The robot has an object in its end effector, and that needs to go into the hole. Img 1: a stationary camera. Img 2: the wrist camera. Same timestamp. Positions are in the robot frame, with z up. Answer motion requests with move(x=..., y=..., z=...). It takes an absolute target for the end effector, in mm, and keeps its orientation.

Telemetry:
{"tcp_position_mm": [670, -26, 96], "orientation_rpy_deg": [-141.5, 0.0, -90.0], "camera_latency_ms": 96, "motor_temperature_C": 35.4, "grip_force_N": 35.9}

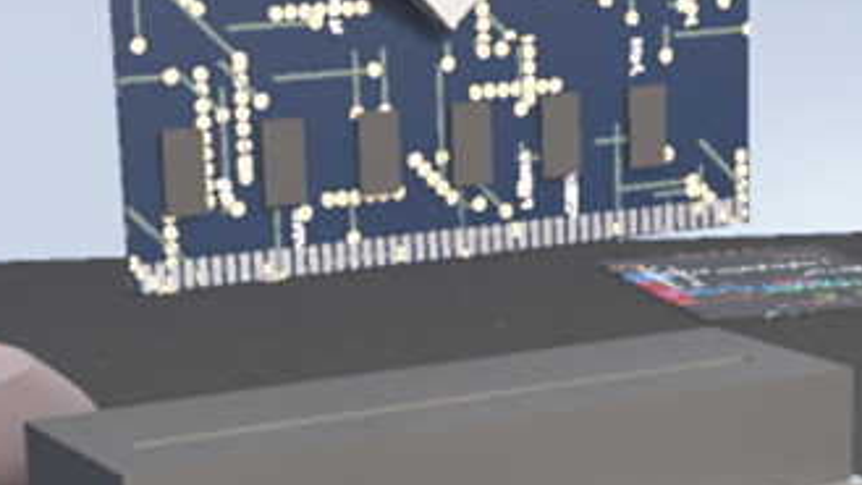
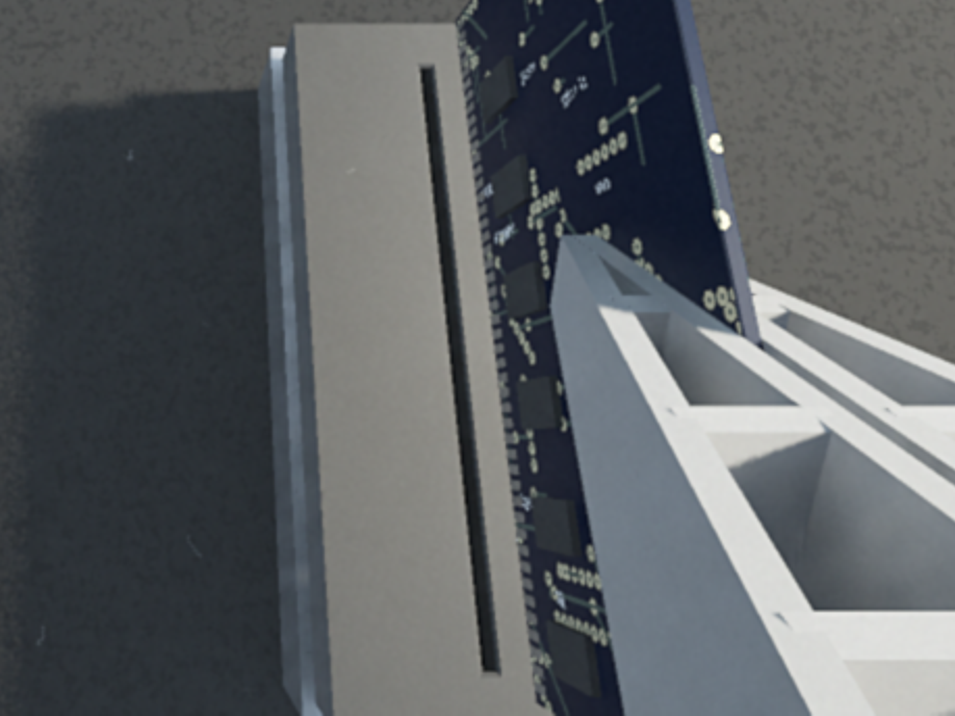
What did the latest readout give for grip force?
35.9 N
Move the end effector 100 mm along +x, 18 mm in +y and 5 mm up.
move(x=770, y=-8, z=101)
